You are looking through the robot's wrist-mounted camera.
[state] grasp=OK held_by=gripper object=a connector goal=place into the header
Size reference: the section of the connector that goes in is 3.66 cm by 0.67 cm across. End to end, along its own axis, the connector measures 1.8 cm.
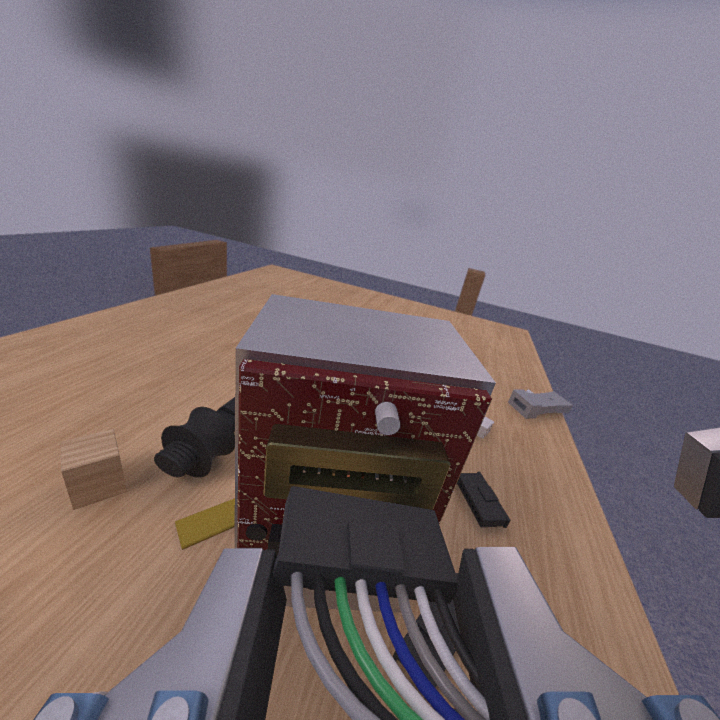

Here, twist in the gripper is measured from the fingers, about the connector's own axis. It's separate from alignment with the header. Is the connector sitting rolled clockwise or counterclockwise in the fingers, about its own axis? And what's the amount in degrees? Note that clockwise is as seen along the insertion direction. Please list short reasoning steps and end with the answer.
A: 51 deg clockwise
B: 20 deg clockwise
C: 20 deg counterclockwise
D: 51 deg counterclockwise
Across its leading end, its midline runs from [288, 495] to [430, 518]
Square in the fingers, that would run from [286, 513] to [436, 501]
So it's rolled about 20° clockwise
=> B
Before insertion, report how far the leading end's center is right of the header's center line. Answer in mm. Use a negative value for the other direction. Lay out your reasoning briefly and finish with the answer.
Leading end at [362, 507], header at [355, 480]
Gap along the axis ≈ 12.3 mm
Pushed straight in, it lands at [360, 469]
Its miss has a component of 5.2 px right
Scale that way ≈ 3.59 px/mm
Offset = 5.2 / 3.59 = 1.4 mm
=> 1.4
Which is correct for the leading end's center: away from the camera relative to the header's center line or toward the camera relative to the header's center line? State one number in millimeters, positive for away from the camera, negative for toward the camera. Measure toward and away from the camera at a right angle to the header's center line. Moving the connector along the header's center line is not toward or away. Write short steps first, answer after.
Leading end at [362, 507], header at [355, 480]
Gap along the axis ≈ 12.3 mm
Pushed straight in, it lands at [360, 469]
Its miss has a component of 11.3 px toward the camera
Scale that way ≈ 2.61 px/mm
Offset = 11.3 / 2.61 = 4.3 mm
=> -4.3
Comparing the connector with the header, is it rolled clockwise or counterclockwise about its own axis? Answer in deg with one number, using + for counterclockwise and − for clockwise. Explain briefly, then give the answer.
Across its leading end, its midline runs from [288, 495] to [430, 518]
Matched to the header, that would run from [286, 503] to [433, 510]
So it's rolled about 9° clockwise
=> -9
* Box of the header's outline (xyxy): [288, 464, 422, 495]
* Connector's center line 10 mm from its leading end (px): [366, 546]
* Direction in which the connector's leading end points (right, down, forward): [-0.08, -0.44, 0.90]
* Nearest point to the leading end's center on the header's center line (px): [357, 519]
